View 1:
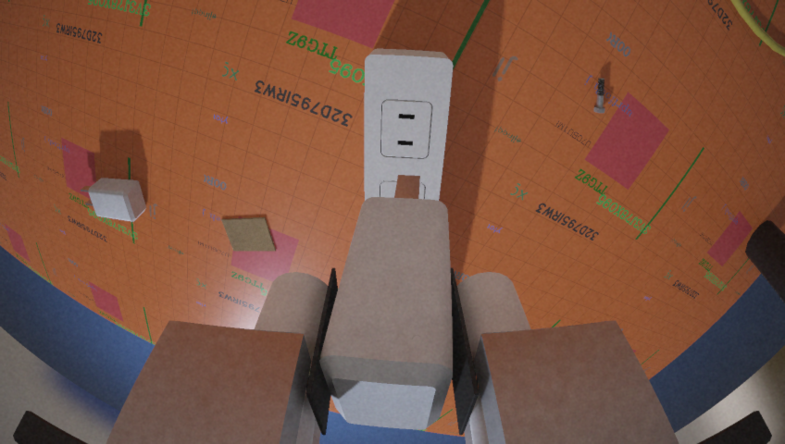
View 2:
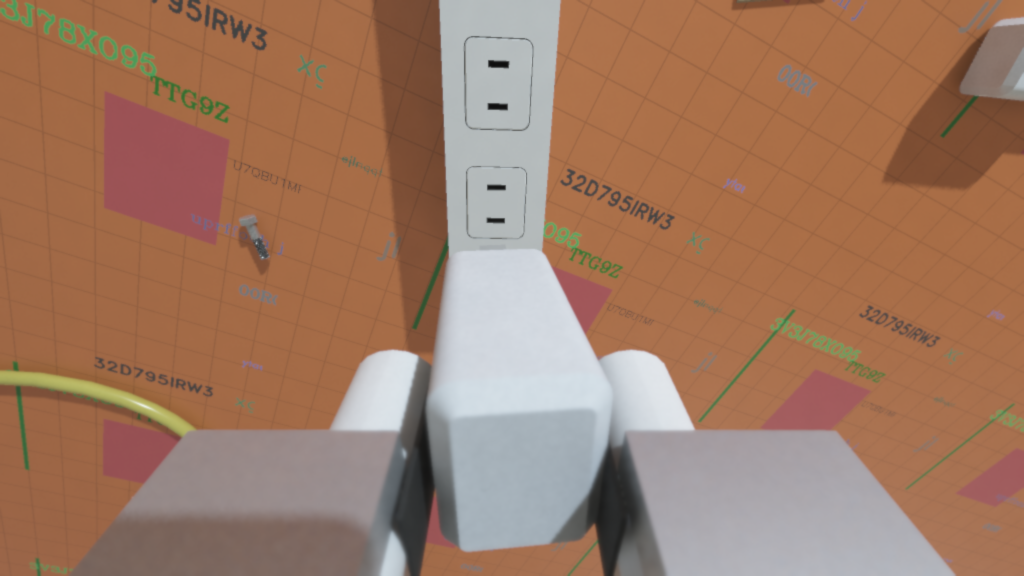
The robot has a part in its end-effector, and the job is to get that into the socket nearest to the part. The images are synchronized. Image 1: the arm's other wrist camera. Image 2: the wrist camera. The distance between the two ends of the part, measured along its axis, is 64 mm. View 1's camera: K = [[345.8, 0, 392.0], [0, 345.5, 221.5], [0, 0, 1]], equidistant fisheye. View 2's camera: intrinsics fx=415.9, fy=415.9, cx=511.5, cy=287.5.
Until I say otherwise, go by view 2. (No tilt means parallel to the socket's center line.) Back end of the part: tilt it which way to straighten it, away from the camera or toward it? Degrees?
Away from the camera, 3°
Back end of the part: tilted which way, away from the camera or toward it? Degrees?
Toward the camera, 3°
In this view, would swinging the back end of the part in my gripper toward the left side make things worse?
No
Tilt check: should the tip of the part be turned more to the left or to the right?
right
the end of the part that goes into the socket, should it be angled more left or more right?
right
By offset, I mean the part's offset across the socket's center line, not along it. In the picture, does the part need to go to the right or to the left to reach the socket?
It needs to go to the right.
